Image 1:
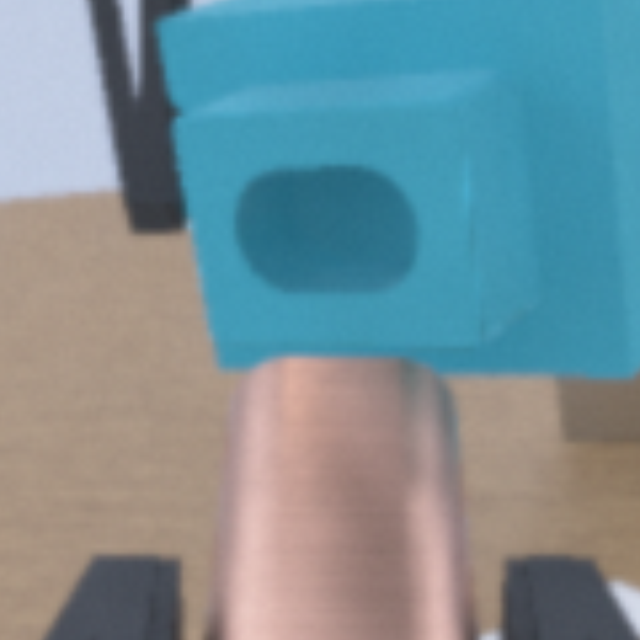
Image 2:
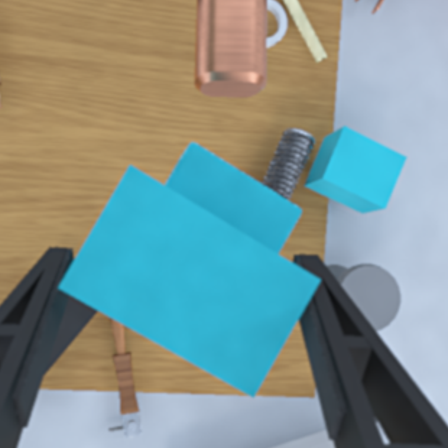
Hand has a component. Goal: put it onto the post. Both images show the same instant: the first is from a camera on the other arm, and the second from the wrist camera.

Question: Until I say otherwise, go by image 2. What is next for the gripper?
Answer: Tilt the component's tail end 28° to the right and 2° toward the viewer, pivoting on its leading end. Roll it 11° anticlockwise, as seen from its tail end. Move the component 2 mm to the left and 3 mm away from the viewer. Then guide it straight on.
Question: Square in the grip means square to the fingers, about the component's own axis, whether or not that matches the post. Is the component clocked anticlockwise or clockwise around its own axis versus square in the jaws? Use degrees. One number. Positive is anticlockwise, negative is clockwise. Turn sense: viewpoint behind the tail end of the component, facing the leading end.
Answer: -9
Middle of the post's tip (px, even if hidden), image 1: (342, 409)
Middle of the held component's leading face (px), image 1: (324, 231)
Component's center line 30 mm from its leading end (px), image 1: (481, 142)
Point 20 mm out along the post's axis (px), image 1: (342, 290)
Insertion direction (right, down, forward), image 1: [-0.02, 0.57, -0.82]
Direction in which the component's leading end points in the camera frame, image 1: [-0.49, 0.43, -0.75]
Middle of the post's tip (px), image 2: (230, 89)
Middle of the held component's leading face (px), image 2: (236, 184)
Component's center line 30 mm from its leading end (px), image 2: (165, 307)
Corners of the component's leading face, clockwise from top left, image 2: (191, 139), (305, 210), (273, 220), (177, 161)
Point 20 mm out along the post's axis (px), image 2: (228, 175)
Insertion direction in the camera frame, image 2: [0.04, -0.99, 0.14]
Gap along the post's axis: 23 mm
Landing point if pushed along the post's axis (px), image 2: (238, 80)
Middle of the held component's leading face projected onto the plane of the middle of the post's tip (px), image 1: (321, 363)
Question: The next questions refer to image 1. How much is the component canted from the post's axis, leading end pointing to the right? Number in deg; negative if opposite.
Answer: -28
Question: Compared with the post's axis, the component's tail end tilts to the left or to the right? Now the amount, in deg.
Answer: Right, 28°
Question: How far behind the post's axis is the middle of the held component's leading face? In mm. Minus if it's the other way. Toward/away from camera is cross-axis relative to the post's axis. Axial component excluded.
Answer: -4
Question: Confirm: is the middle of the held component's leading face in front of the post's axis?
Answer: Yes
